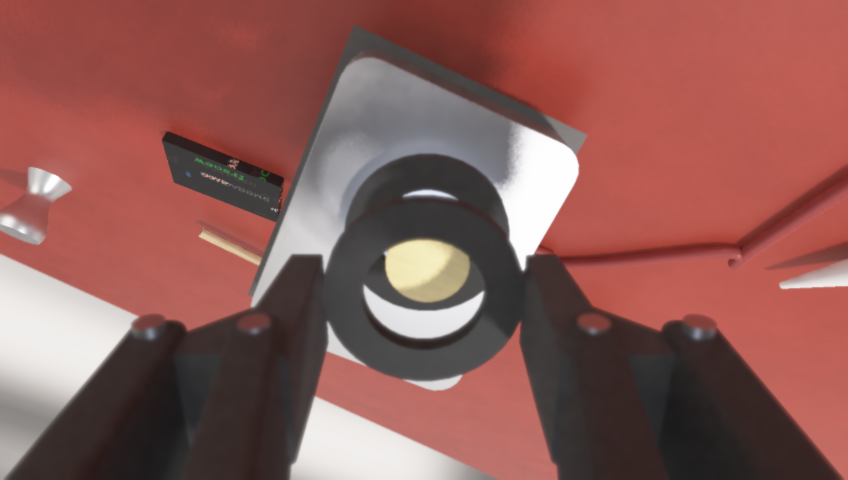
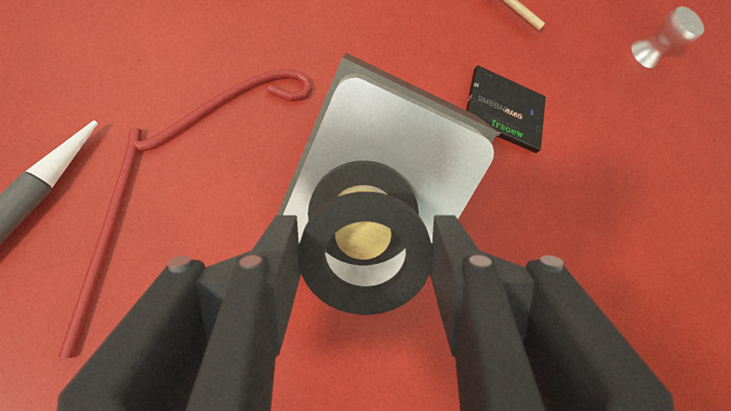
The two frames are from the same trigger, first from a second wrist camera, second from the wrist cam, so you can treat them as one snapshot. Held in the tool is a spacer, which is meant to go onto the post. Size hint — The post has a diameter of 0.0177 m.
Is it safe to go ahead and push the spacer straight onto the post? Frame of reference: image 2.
Yes. It's lined up and straight, so slide it straight on.
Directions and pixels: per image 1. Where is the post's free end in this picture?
[427, 265]
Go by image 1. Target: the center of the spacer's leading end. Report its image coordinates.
[423, 286]
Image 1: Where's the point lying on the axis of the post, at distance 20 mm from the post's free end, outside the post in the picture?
[428, 313]
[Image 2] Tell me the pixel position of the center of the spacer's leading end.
[365, 252]
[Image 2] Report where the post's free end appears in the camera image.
[363, 235]
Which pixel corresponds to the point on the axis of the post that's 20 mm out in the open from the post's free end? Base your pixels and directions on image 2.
[362, 267]
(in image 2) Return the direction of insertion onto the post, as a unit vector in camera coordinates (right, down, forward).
[0.00, -0.38, 0.92]
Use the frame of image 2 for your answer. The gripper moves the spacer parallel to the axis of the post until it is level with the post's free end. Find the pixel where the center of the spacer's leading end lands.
[365, 236]
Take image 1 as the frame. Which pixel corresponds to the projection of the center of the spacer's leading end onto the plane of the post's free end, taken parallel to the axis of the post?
[423, 263]
